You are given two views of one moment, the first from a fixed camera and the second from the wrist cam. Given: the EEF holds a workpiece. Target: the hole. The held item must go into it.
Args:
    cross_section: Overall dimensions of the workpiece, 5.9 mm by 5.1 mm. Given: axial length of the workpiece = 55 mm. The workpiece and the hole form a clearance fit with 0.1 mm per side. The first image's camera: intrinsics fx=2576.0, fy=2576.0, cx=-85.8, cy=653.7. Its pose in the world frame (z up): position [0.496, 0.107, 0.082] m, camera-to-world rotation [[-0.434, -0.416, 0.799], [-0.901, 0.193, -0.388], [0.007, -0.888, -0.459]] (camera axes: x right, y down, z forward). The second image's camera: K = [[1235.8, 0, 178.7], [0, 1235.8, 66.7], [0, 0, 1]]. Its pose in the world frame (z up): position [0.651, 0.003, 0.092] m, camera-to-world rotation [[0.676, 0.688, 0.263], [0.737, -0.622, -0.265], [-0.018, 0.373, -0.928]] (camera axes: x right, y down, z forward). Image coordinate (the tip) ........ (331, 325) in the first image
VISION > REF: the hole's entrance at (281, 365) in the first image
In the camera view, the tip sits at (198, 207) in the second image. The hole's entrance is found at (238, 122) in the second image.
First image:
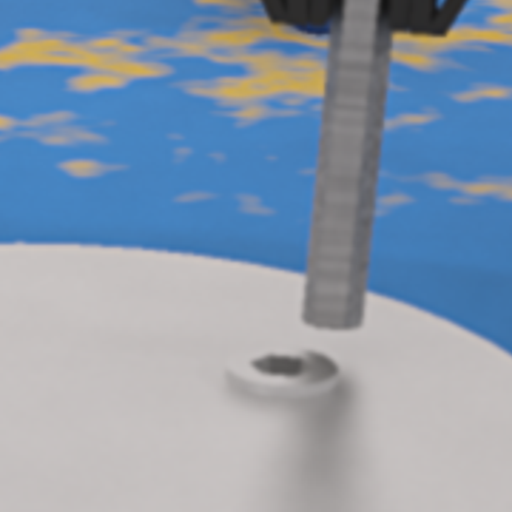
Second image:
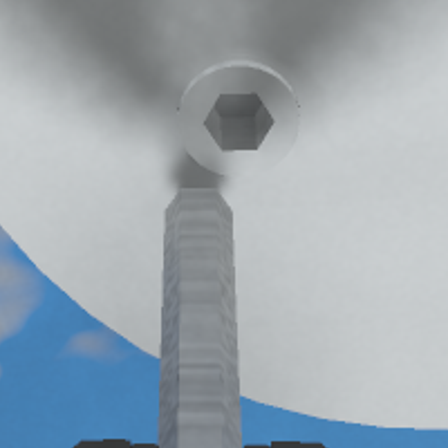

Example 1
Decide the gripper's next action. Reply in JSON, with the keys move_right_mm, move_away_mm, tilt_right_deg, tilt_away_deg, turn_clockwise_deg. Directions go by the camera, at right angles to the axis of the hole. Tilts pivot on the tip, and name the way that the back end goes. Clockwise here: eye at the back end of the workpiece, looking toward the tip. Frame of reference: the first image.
{"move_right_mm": -4.4, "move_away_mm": -6.9, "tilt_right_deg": -1, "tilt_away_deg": -11, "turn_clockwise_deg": -2}
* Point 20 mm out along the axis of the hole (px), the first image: (297, 158)
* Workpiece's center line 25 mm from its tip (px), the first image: (358, 59)
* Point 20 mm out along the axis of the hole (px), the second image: (246, 239)
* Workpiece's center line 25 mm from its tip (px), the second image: (199, 437)
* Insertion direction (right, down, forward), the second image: [0.02, -0.37, 0.93]
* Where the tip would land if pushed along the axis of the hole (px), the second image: (198, 198)
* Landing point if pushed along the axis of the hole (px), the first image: (330, 343)
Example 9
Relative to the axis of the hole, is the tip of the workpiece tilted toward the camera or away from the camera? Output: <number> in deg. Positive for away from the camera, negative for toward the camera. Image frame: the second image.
-11
